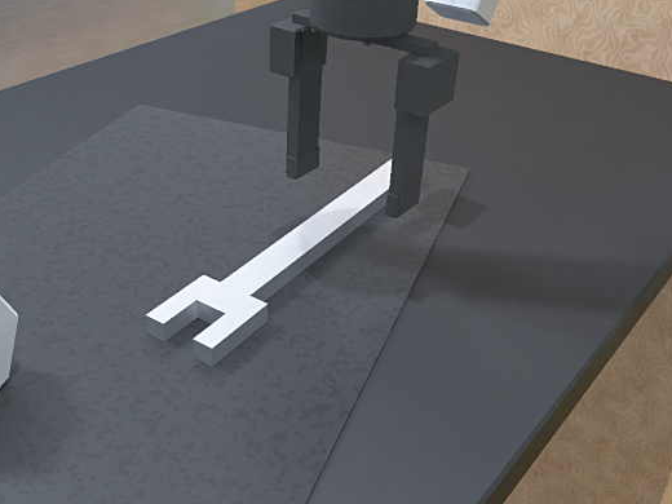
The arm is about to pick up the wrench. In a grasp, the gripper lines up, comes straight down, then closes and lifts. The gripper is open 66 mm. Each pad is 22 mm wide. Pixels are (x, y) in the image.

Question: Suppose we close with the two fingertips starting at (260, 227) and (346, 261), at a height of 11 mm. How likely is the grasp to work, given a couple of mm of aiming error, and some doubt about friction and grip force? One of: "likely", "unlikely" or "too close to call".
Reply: too close to call
